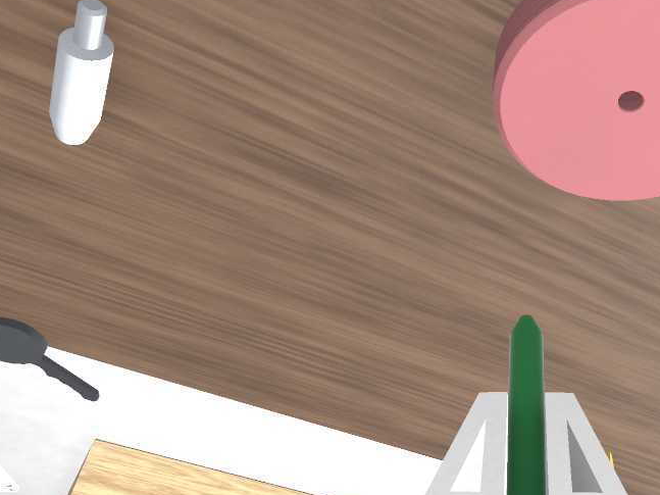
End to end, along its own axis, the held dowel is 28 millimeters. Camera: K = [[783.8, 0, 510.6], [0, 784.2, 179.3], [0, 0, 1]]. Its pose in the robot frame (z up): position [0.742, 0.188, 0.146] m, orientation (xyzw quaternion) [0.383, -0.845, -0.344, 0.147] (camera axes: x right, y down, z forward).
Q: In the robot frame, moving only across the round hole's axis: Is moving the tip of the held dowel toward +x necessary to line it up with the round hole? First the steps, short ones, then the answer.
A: Move to the right ≈ 21.2 mm, along [-0.57, -0.82, 0.00]
Move further from the camera ≈ 11.8 mm, along [-0.82, 0.57, 0.00]
x: 21.2 × -0.57 + 11.8 × -0.82 = -21.8 mm
=> no
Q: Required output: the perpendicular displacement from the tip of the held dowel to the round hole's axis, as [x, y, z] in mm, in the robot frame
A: [-21.7, -10.8, 0.0]
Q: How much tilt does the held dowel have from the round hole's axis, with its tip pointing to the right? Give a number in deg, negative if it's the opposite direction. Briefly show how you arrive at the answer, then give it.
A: Tip at [526, 319]
20 mm back along its center line: [526, 446]
If it were straight, that would be at [526, 446]
The difference has a component of 0.0 px to the left
At about 7.65 px/mm, that's 0.0 / 7.65 = 0.0 mm
Its tail end leans asin(0.0 / 20) = 0° that way
=> 0
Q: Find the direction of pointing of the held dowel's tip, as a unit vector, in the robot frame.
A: [0.00, 0.00, -1.00]
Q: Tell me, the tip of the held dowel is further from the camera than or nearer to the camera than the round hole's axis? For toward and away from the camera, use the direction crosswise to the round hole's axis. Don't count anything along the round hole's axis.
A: nearer
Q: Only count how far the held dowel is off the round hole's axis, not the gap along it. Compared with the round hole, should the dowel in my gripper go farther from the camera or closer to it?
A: It should go farther from the camera.
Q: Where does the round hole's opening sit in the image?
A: [630, 101]
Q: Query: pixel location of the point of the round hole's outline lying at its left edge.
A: [618, 102]
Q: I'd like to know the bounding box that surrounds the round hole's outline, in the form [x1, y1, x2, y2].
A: [618, 91, 643, 111]
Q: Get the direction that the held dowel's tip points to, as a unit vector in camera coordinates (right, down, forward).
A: [0.01, -0.69, 0.72]
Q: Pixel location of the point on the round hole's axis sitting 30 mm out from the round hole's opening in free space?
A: [646, 201]
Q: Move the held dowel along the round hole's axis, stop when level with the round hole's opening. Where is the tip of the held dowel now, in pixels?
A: [526, 66]
